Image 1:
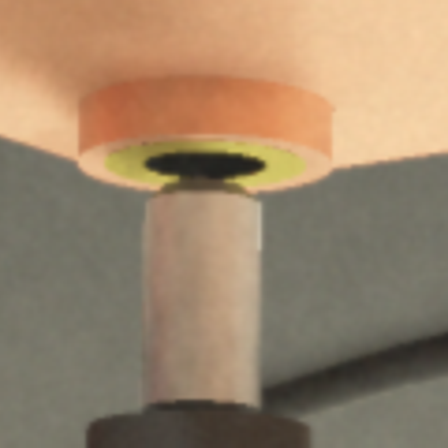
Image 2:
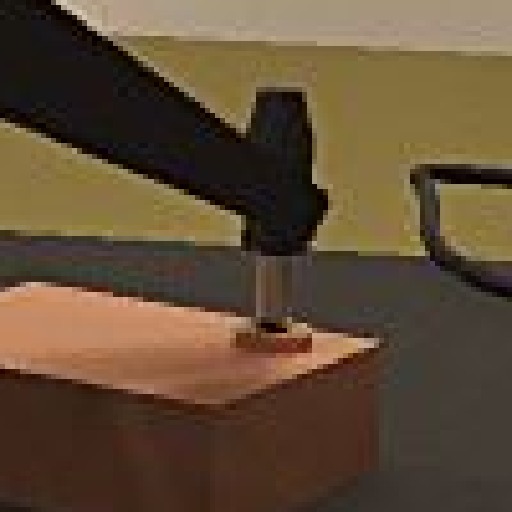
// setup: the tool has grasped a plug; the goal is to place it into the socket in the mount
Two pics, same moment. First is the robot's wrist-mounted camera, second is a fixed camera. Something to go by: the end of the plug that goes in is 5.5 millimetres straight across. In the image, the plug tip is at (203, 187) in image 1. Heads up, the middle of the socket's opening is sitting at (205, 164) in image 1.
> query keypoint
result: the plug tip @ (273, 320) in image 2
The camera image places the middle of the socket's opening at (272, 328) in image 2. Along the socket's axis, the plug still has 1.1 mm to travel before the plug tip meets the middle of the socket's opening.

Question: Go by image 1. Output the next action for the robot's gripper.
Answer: It's lined up and straight, so guide it straight in.
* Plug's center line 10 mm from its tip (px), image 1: (199, 405)
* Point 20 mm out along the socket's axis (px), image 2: (277, 194)
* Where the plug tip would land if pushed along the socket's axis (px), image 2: (273, 328)
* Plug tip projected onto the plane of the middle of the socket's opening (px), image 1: (203, 164)
